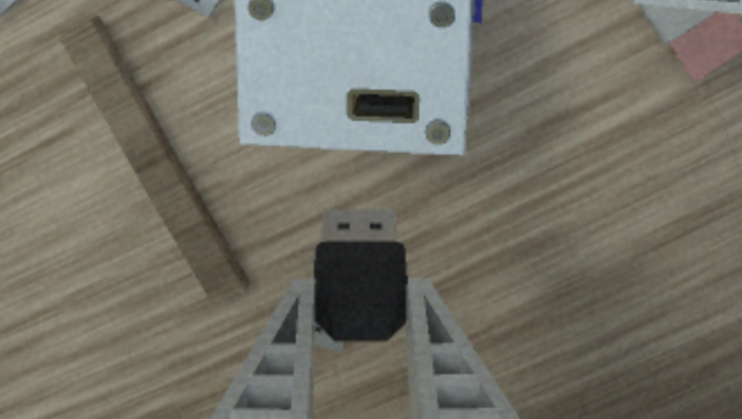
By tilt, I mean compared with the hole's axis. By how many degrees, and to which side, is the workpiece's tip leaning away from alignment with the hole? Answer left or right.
7 degrees, left
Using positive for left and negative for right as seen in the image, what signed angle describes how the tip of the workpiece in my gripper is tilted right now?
7°
